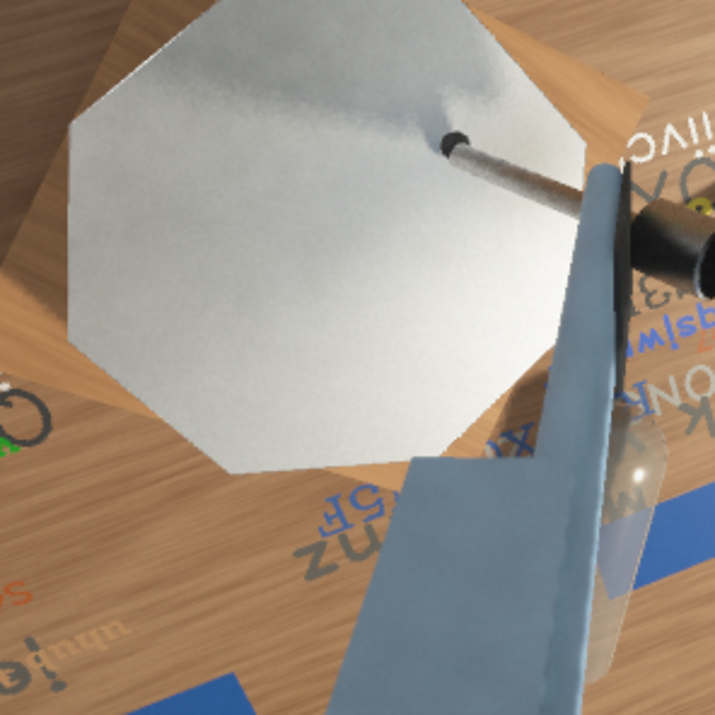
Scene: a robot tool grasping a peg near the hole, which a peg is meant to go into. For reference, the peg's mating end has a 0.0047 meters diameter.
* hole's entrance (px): (455, 146)
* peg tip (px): (459, 156)
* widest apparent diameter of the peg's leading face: 26 px
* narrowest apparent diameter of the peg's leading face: 19 px
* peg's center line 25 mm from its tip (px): (559, 197)

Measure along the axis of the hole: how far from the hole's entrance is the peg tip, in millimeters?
Can't tell exactly when looking along the axis: about 0 to 13 mm. A side view would settle it.
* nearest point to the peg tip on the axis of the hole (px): (459, 148)
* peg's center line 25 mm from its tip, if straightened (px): (489, 177)
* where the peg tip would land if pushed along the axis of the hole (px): (455, 153)

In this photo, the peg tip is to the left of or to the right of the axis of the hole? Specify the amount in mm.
0.0 mm

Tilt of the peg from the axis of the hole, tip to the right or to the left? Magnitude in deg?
30° left

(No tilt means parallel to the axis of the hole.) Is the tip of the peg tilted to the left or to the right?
The tip is tilted to the left.

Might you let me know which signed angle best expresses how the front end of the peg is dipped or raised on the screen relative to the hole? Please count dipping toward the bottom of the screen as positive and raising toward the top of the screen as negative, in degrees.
-11°

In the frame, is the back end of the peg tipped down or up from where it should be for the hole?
down

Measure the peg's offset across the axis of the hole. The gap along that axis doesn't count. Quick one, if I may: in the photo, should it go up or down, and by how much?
Up, 1.3 mm

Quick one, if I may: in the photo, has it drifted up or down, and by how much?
Down, 1.3 mm
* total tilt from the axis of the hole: 32°
